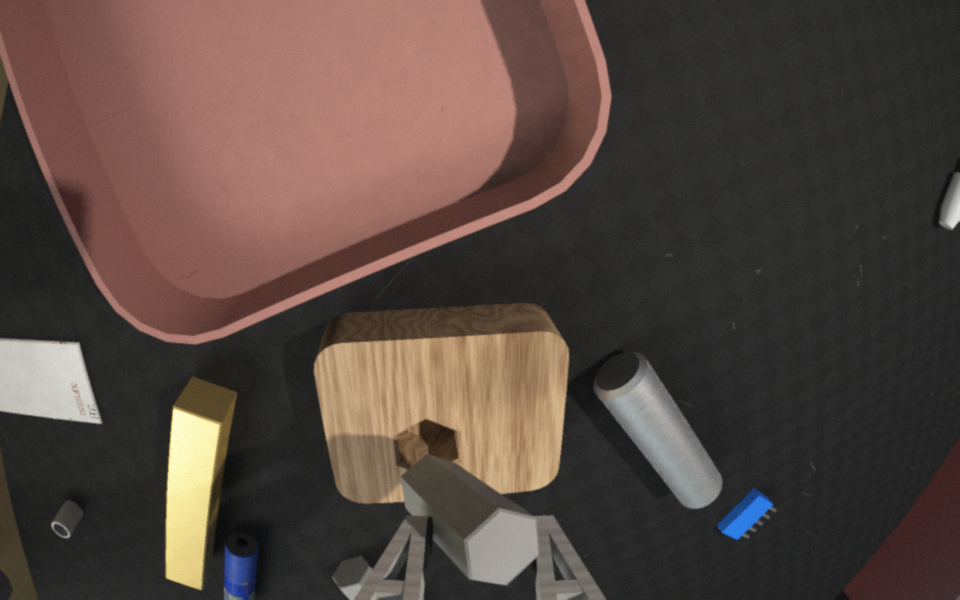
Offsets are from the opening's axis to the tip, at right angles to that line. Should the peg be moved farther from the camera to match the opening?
Yes
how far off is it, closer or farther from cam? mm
closer, 3.7 mm
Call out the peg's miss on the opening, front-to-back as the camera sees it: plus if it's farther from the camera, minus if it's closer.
-3.7 mm
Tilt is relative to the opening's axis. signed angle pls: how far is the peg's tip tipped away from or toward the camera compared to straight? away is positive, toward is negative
+22°
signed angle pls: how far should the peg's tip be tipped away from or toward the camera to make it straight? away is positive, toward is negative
-22°
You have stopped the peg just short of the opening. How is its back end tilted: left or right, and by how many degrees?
Right, 18°
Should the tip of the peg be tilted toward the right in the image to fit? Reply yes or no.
yes
